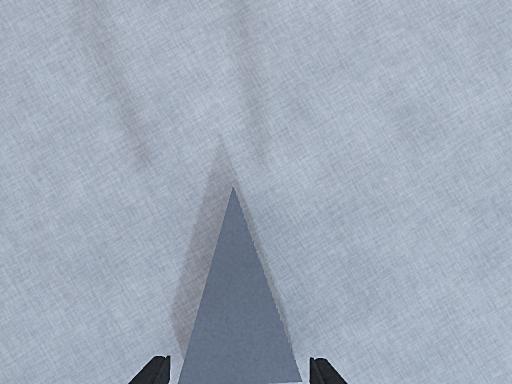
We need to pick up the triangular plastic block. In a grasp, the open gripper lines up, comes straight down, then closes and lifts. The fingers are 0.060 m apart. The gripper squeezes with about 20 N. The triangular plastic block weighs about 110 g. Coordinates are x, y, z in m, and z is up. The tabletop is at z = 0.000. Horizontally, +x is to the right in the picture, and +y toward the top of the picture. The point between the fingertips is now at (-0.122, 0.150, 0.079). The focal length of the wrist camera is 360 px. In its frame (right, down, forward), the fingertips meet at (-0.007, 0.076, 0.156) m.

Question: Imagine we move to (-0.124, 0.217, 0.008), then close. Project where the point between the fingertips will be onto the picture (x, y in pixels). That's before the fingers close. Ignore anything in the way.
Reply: (238, 209)

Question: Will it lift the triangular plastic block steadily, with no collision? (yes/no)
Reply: yes
